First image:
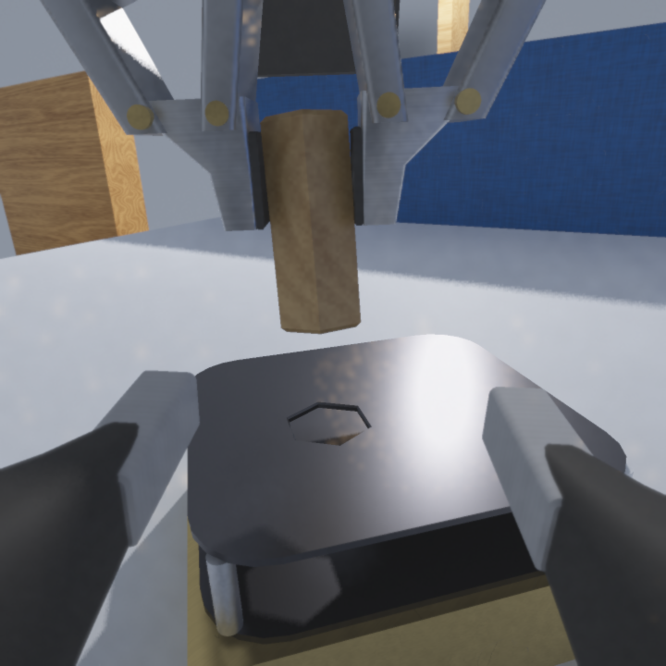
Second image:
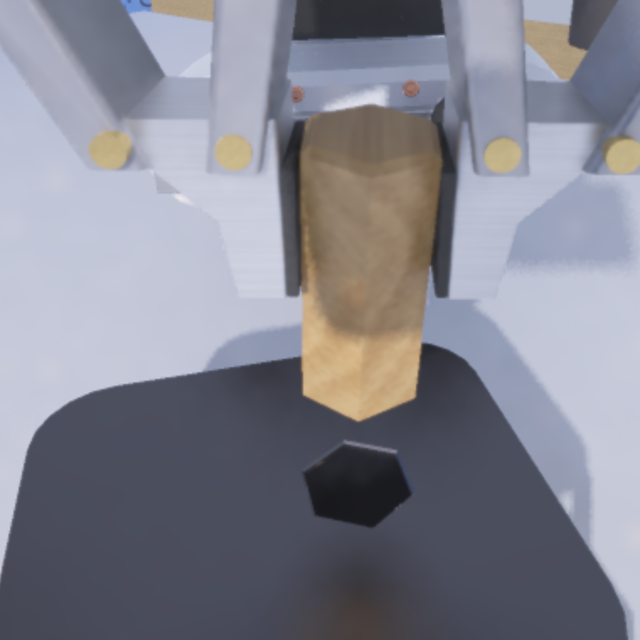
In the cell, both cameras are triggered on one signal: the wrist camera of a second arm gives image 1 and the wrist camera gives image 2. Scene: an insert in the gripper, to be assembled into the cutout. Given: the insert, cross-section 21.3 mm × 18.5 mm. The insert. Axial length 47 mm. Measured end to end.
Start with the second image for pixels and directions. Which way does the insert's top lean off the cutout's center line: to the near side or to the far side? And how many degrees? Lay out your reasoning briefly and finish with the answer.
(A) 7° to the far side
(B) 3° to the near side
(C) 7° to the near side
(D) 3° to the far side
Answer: Bottom at [359, 377]
30 mm back along its center line: [366, 234]
If it were straight, that would be at [359, 221]
The difference has a component of 11.2 px to the near side
At about 2.98 px/mm, that's 11.2 / 2.98 = 3.8 mm
Its top leans asin(3.8 / 30) = 7° that way, so its bottom points to the far side
=> C
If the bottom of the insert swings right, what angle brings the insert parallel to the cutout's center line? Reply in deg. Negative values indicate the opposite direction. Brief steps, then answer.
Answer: Bottom at [359, 377]
30 mm back along its center line: [366, 234]
If it were straight, that would be at [359, 221]
The difference has a component of 7.2 px right
At about 6.64 px/mm, that's 7.2 / 6.64 = 1.1 mm
Its top leans asin(1.1 / 30) = 2° that way, so its bottom points left
=> 2
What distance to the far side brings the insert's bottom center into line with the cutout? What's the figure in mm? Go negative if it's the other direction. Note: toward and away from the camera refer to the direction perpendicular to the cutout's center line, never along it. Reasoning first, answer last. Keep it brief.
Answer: The second image: bottom at [359, 377], cutout at [357, 481]
The first image: bottom at [322, 325], cutout at [328, 422]
Let g be the gap along the axis, d the offset away from the second image's camera, and s the offset to the right in the second image
s ≈ 0.4 mm
In the second image it looks 16.8 mm out along the axis: 0.69 g + 0.72 d = 16.8
In the first image it looks 22.9 mm out along the axis: 0.86 g - 0.51 d + 0.01 s = 22.9
Solving: g = 25.8 mm, d = -1.4 mm
=> 1.4
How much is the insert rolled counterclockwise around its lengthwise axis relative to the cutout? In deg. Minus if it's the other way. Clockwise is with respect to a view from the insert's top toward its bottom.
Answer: -15
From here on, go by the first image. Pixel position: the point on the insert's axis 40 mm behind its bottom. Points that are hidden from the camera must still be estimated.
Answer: [307, 150]
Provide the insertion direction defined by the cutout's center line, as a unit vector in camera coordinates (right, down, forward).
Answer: [0.04, 0.94, 0.35]
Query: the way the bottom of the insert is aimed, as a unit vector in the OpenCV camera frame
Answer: [0.08, 0.97, 0.23]
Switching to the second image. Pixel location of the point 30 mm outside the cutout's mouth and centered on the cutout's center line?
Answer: [357, 353]
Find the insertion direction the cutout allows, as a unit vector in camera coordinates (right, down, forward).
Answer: [-0.02, 0.89, 0.46]
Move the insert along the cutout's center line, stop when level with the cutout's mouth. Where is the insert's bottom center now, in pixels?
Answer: [359, 486]
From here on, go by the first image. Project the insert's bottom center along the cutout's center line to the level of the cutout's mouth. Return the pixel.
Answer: [326, 419]
